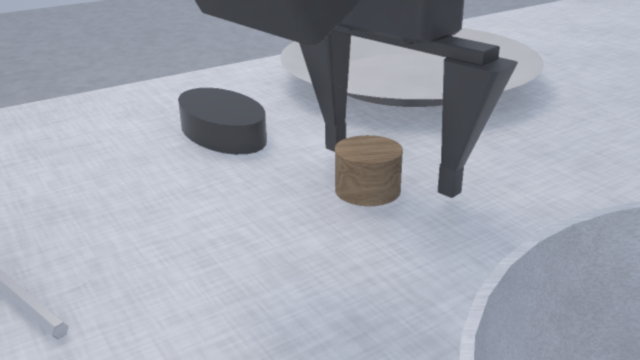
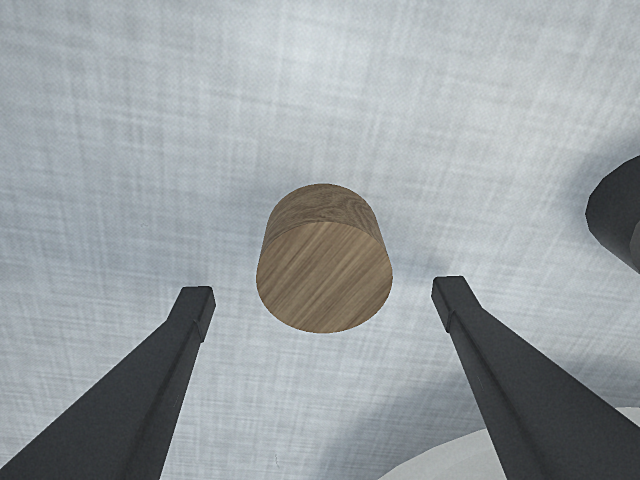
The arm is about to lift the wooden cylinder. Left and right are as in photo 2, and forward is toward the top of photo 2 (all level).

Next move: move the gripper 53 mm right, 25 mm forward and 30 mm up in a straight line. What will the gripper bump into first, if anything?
The wooden cylinder
